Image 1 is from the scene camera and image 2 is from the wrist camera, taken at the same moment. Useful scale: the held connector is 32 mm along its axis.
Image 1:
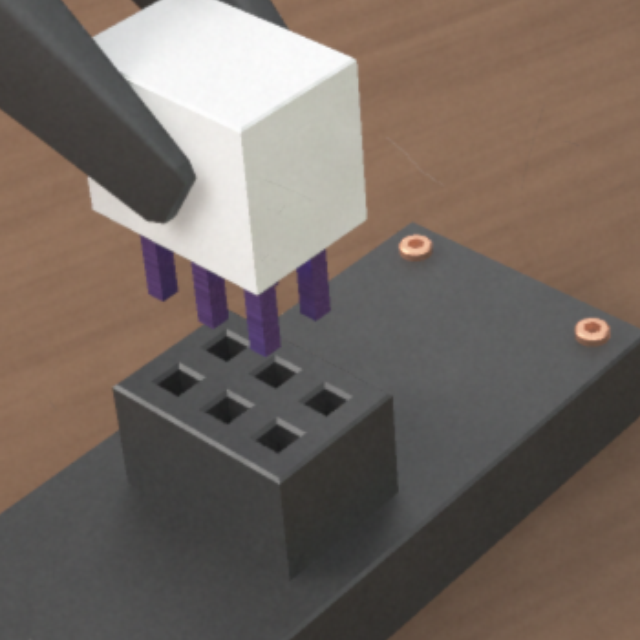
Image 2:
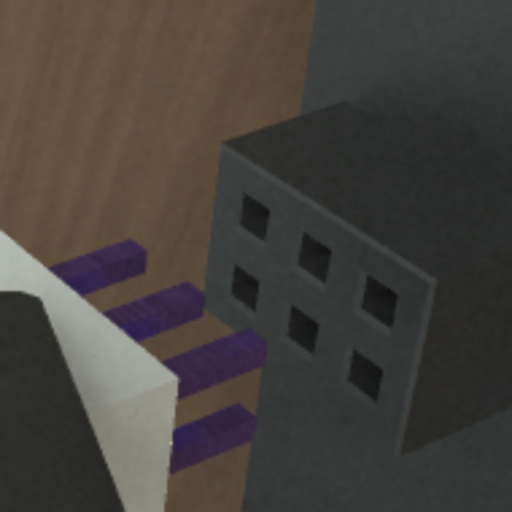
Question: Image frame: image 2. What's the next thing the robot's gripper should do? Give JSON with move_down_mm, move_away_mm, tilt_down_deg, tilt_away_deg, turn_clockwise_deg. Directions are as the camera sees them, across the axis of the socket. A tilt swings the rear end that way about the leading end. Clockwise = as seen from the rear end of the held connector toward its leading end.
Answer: {"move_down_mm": 0.3, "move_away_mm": 0.3, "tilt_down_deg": 0, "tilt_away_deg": 0, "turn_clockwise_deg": 0}
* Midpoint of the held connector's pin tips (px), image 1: (238, 302)
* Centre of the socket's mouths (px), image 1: (251, 389)
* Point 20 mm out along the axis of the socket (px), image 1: (235, 250)
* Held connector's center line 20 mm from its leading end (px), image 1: (222, 154)
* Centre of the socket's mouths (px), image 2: (304, 296)
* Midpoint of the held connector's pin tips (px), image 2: (190, 336)
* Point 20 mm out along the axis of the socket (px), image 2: (126, 365)
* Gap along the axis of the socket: 13.0 mm
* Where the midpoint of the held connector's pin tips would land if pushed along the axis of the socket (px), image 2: (304, 292)
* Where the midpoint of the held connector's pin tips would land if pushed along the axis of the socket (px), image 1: (249, 391)
